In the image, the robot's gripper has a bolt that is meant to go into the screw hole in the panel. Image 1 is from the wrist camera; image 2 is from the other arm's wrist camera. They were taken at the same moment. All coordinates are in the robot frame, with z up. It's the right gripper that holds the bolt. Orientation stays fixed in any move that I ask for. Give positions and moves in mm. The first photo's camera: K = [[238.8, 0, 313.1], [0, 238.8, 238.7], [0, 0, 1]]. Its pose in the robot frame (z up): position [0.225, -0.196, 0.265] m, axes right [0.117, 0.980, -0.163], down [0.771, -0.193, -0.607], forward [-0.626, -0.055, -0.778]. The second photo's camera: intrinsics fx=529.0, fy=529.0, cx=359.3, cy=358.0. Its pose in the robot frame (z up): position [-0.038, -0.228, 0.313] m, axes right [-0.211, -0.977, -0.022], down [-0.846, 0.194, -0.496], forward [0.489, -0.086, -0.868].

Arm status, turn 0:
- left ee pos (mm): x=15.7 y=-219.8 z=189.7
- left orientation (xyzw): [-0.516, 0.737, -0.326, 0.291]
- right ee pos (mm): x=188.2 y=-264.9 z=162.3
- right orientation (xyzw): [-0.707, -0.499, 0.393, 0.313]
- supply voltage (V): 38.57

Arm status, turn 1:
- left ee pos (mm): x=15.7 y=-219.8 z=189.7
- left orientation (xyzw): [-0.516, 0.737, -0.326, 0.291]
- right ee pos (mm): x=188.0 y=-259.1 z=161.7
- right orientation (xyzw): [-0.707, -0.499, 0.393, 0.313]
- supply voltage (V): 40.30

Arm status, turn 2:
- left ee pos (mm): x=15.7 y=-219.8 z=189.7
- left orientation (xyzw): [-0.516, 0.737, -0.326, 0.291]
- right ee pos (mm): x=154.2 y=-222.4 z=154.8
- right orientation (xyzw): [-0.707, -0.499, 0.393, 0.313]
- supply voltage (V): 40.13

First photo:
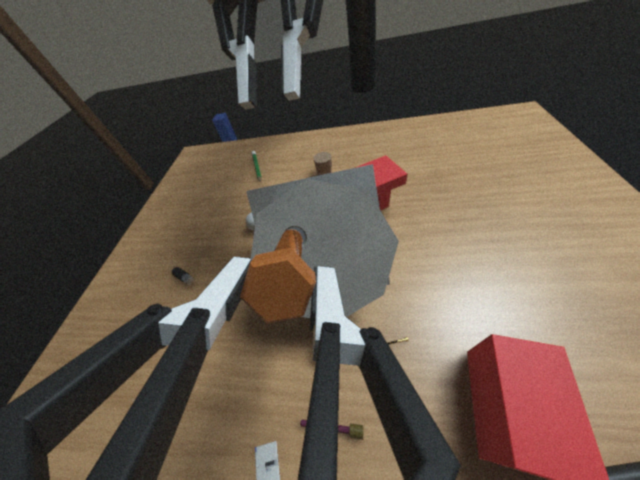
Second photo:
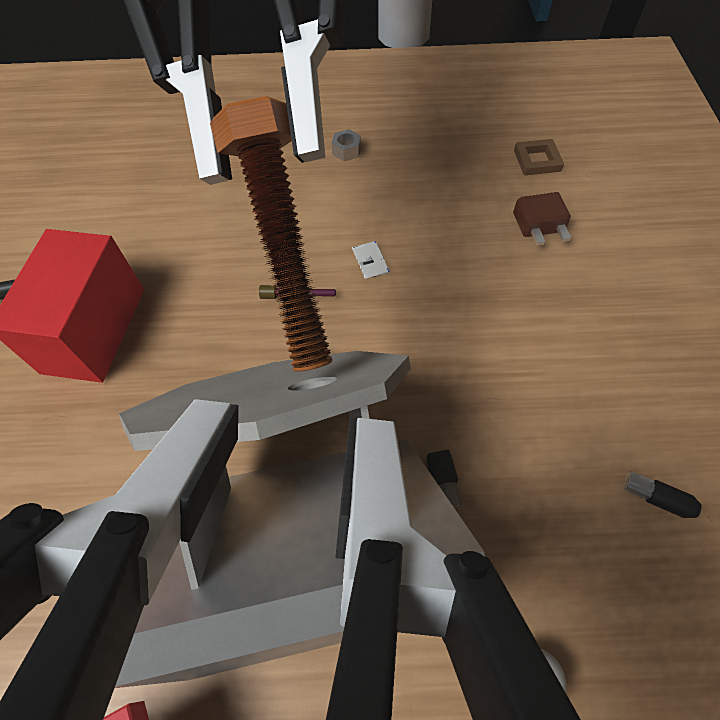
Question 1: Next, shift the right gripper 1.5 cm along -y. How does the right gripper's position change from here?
x=0.0 y=-15.0 z=0.0

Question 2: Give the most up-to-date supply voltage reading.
40.13 V
